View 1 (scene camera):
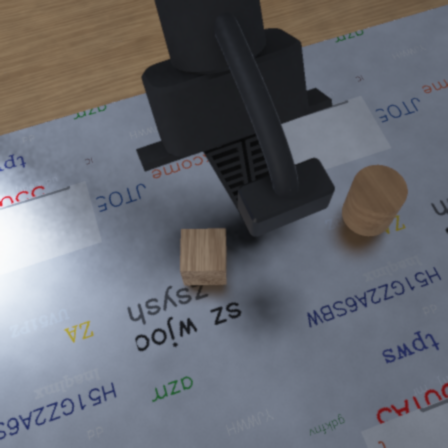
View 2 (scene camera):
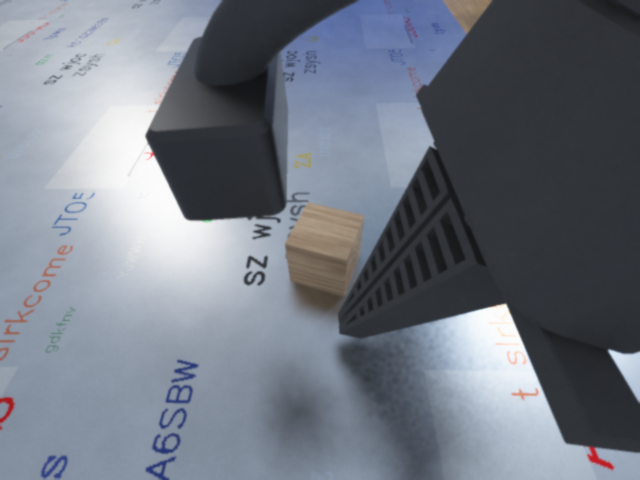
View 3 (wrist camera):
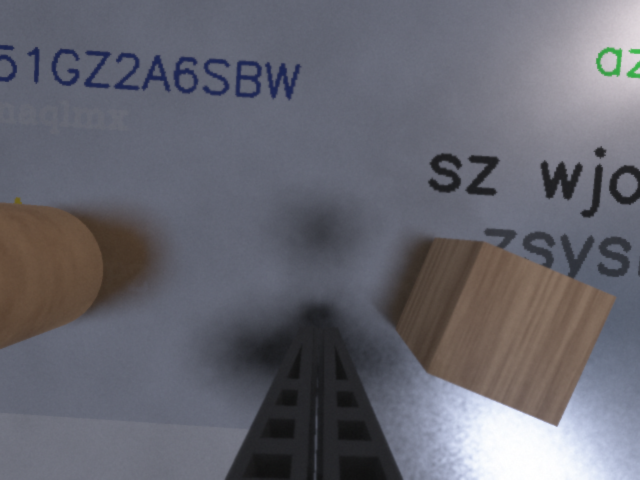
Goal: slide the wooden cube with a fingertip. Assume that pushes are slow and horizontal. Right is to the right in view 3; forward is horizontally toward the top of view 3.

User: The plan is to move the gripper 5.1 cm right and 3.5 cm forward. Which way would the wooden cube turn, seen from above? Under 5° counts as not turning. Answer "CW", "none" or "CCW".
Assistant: CW

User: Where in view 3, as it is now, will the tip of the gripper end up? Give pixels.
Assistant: (498, 218)

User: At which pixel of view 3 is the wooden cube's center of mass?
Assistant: (485, 316)

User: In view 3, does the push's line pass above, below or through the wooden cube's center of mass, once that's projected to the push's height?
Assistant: Above it

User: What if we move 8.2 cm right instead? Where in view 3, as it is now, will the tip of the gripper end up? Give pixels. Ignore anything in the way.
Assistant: (607, 342)

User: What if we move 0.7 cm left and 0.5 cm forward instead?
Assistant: (292, 322)
